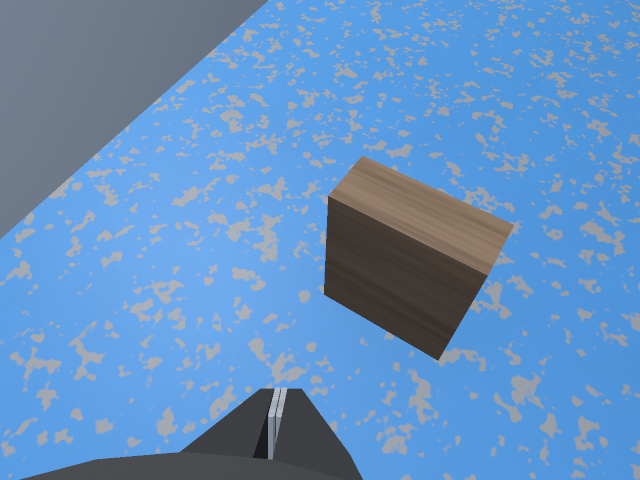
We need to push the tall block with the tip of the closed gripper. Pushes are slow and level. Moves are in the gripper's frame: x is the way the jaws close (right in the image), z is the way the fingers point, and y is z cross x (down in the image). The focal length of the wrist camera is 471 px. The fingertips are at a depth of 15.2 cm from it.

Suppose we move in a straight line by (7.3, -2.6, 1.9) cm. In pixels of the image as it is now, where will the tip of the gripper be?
(485, 321)

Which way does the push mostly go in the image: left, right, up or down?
right

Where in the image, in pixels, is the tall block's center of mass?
(403, 265)

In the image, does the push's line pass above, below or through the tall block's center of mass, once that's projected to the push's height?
Below it

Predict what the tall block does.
It slides, and turns counterclockwise by about 30° (seen from above).

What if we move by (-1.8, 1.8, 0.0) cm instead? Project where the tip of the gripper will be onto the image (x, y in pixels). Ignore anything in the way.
(224, 467)

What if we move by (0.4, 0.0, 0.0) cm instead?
(292, 411)

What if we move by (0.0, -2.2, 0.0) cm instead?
(281, 341)
